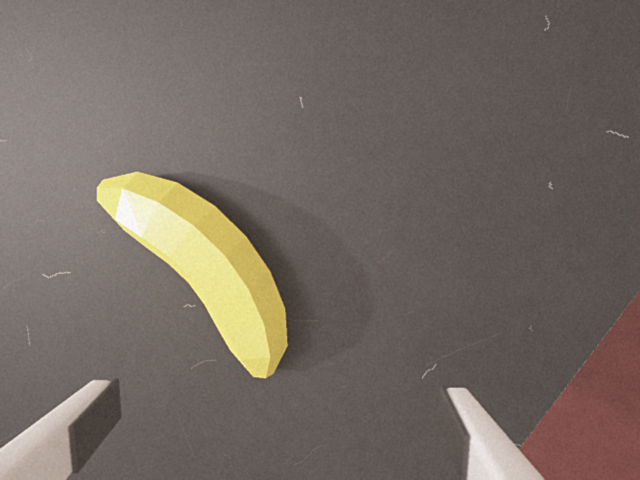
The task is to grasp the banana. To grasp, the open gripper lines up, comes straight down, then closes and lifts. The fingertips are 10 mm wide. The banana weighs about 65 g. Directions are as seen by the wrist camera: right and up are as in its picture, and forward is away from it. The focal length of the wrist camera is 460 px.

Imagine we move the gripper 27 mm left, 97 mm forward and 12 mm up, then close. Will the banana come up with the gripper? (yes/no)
no
